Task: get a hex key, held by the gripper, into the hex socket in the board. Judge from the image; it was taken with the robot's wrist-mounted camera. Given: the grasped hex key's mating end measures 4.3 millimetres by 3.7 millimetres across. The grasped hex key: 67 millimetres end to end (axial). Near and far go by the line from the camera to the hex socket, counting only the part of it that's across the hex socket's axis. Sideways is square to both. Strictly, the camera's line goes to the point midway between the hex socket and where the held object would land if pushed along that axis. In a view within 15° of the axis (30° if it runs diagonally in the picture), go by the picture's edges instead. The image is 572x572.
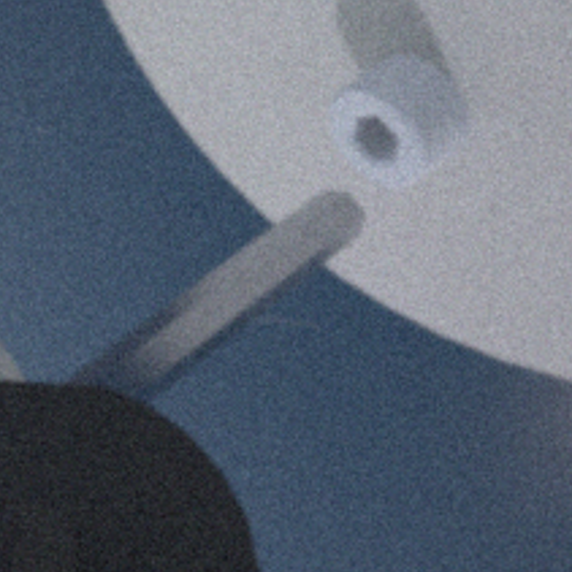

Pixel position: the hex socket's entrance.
(372, 139)

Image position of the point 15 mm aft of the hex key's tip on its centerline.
(215, 309)

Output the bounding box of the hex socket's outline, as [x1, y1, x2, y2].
[351, 117, 394, 162]

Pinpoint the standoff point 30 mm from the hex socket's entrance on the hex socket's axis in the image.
(92, 338)

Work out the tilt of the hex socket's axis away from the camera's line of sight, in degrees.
51

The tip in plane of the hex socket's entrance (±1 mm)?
No

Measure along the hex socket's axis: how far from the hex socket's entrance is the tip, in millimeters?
8 mm

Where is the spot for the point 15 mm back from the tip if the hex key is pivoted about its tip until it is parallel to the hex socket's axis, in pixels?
(203, 315)

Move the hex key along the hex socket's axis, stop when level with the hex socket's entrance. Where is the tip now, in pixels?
(410, 161)

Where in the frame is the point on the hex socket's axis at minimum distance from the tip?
(306, 186)

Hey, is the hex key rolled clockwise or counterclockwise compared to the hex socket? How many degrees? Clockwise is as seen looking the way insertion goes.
3 deg clockwise

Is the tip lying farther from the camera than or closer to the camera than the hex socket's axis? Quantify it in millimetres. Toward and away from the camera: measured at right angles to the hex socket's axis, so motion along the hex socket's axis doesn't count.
2 mm closer

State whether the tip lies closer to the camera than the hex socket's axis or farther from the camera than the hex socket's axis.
Closer

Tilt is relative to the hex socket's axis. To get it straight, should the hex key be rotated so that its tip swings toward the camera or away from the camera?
Toward the camera

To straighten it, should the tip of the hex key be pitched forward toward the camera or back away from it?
The tip should be pitched forward toward the camera.
